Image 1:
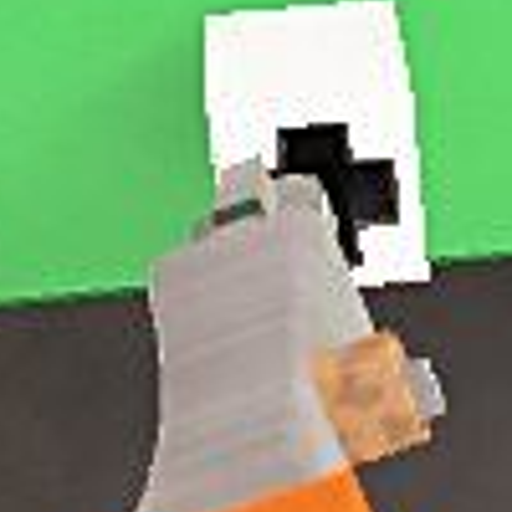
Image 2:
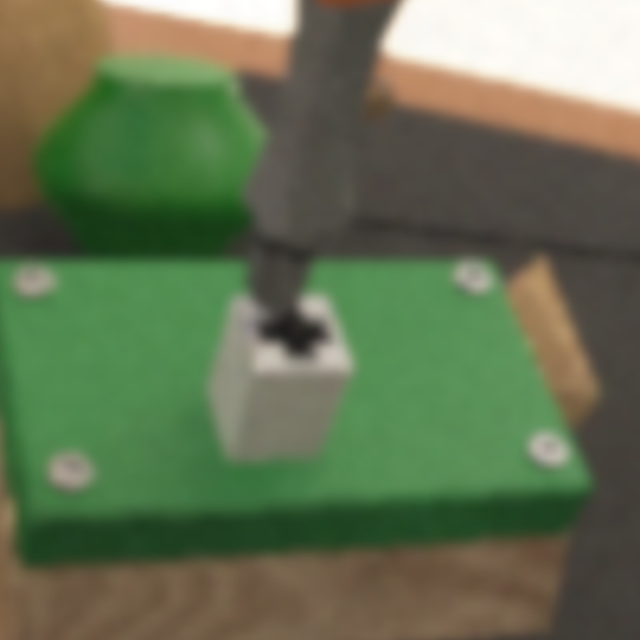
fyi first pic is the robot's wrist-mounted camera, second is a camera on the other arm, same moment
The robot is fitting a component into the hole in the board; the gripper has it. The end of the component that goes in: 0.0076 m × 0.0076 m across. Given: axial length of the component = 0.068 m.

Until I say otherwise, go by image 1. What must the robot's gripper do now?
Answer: Turn the component 16 degrees clockwise, as seen from its back end. Move the component 0.003 m right and 0.002 m away from the camera. Then guide it straight in.
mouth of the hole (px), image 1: x=319, y=198
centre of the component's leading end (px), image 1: x=264, y=193
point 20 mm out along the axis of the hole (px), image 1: x=335, y=358
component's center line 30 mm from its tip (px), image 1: x=255, y=441
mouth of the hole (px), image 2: x=293, y=331
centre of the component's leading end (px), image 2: x=270, y=306
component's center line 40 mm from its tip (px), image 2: x=340, y=24
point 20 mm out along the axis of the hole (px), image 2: x=335, y=206
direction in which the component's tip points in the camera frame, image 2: [-0.14, 0.72, 0.68]
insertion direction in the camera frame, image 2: [-0.18, 0.70, 0.69]
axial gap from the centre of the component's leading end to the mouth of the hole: 0.002 m
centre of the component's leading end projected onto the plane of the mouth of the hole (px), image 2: x=265, y=321
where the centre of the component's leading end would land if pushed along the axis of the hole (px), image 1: x=264, y=176
